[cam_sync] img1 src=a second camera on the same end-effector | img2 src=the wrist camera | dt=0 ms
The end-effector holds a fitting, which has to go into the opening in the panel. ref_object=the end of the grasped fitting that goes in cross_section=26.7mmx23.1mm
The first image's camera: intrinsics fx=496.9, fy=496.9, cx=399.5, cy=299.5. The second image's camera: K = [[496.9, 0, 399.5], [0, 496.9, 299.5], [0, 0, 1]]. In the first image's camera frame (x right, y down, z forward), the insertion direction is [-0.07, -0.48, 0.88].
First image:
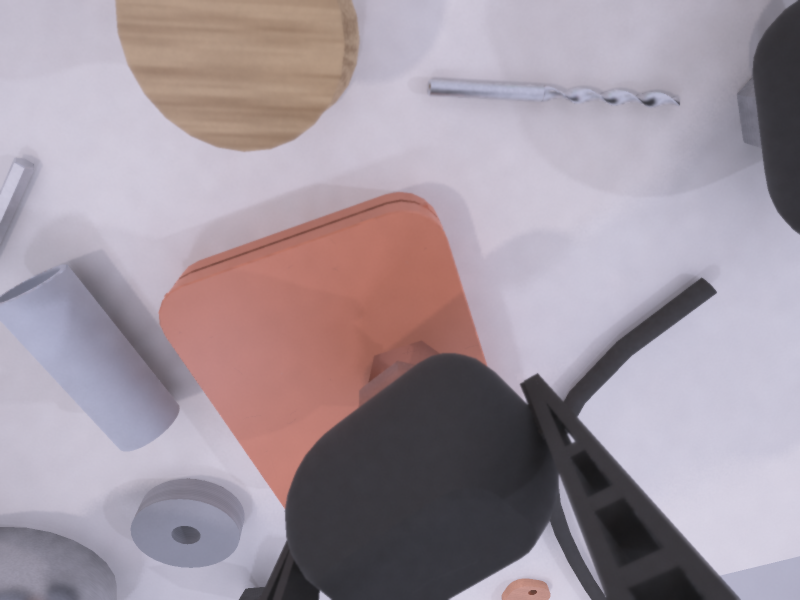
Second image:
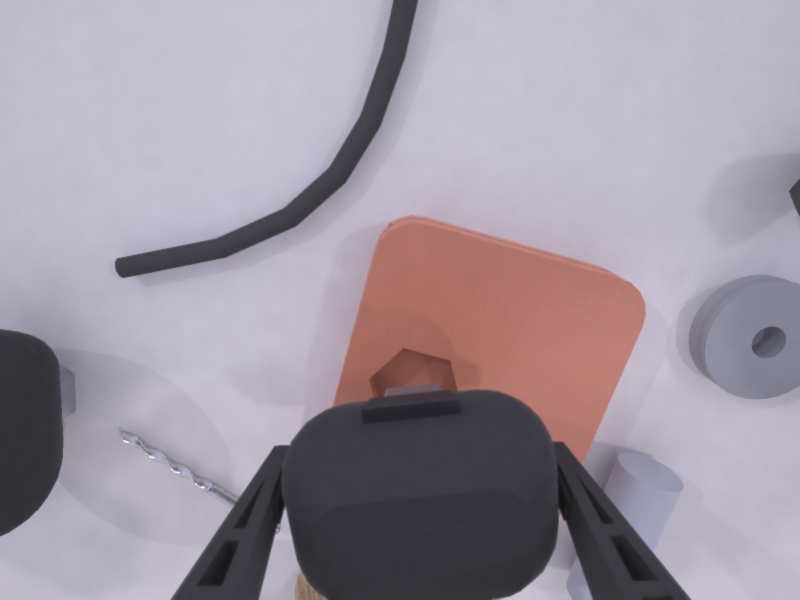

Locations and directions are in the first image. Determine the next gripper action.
Twist the fitting 22° clockwise, as seen from its tail end. Shift the fitting 1.9 mm right and 3.1 mm away from the camera. Then guide it straight in.
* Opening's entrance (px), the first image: [411, 380]
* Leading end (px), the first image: [406, 398]
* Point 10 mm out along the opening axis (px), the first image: [414, 403]
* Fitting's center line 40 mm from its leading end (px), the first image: [423, 530]
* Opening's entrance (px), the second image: [415, 391]
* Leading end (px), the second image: [416, 422]
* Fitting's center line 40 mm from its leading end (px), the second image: [422, 527]
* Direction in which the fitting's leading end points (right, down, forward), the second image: [0.00, -0.28, 0.96]
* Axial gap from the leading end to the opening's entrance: 11.3 mm
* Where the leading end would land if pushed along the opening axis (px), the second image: [415, 402]
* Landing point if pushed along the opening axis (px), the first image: [403, 372]
